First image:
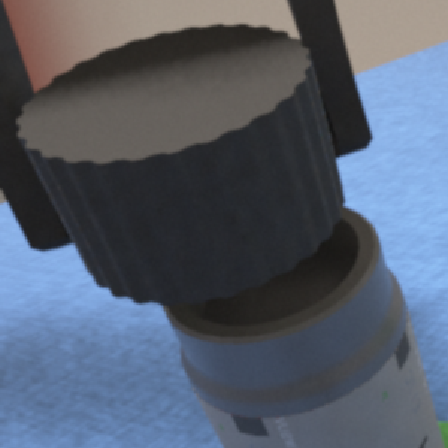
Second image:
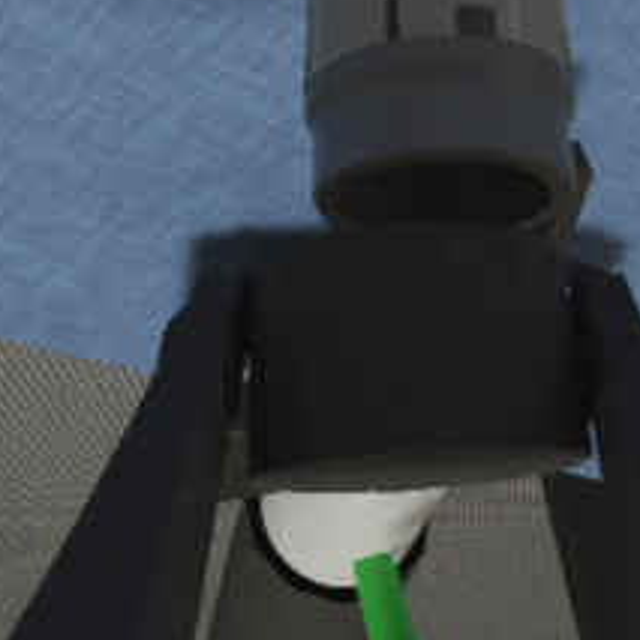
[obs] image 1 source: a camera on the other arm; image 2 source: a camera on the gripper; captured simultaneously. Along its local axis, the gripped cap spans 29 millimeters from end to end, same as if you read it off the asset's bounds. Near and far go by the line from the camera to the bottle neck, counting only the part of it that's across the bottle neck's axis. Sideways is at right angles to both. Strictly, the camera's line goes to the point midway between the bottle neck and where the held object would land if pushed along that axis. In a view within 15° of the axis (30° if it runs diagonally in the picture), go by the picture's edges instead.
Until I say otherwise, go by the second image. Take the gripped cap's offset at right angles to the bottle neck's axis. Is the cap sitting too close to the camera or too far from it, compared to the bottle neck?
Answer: Too close
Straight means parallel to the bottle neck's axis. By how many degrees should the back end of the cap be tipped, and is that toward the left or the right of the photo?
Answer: 2.0°, toward the left.
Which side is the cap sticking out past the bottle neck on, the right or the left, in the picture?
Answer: left
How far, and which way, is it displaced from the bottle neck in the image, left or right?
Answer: 7 mm left
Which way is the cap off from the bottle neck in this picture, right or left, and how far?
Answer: Left, 7 mm
